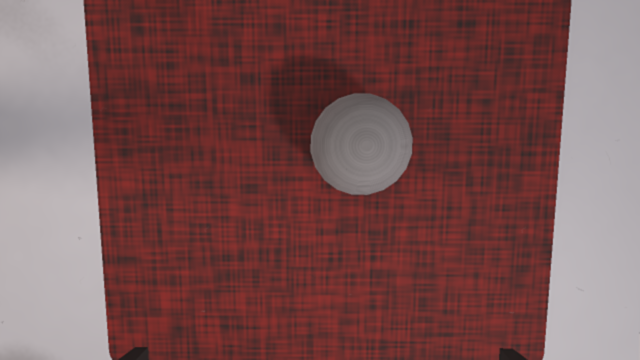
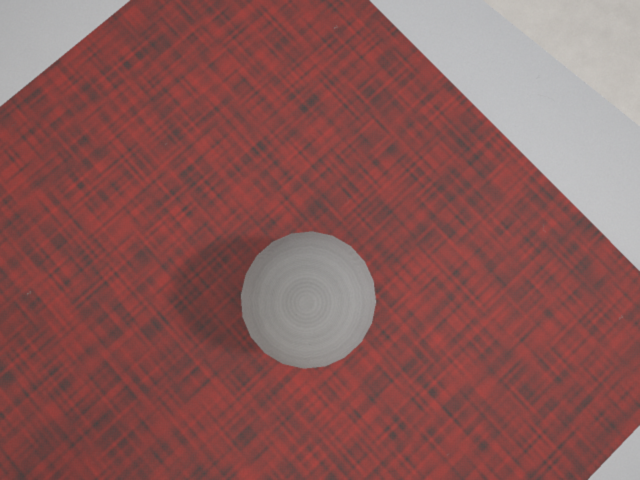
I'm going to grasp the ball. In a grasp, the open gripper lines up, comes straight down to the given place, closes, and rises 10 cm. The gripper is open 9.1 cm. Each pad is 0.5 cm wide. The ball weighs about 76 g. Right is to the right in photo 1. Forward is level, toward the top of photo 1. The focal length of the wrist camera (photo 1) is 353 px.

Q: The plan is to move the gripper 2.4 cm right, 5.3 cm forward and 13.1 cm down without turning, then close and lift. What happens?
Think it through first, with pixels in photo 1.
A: Open fingertips: [288, 145] and [437, 145]
Their height above the table: 3.5 cm
Way in: clear.
The fingers overlap it by 2.7 cm from their tips.
Width at the pads: 6.0 cm
Once gripped, the pads press on it about 10° from head-on.
Weight: about 76 g
Center of mass: [360, 144], 0.0 cm horizontally from the middle of where it's gripped
The pads can hold that.
Answer: It's held firmly, and lifts cleanly.

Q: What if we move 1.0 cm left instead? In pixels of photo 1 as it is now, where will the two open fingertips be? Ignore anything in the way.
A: [112, 354] and [462, 356]

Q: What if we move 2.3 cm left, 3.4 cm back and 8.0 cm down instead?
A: [185, 321] and [368, 321]

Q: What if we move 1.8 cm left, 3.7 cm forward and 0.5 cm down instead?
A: [81, 213] and [429, 214]

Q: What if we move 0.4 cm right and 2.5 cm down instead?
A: [198, 309] and [473, 310]

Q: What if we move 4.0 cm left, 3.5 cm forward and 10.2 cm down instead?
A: [162, 179] and [332, 179]

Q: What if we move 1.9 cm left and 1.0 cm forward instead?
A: [73, 319] and [427, 321]
